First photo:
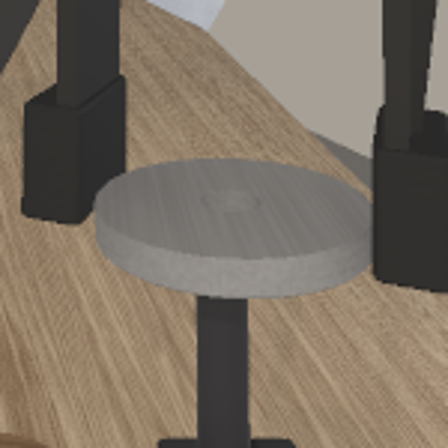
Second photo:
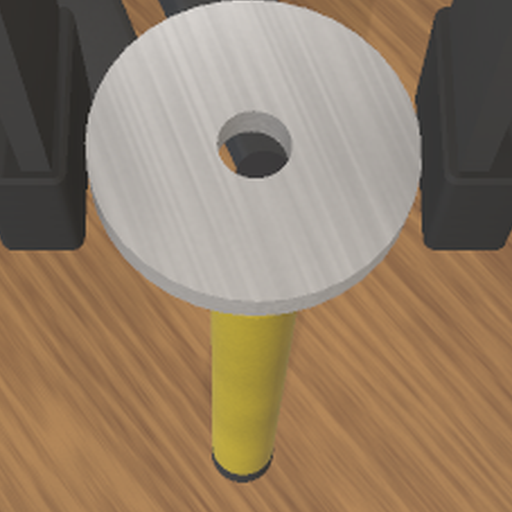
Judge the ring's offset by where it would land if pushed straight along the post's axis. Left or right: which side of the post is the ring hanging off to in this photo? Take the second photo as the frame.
left
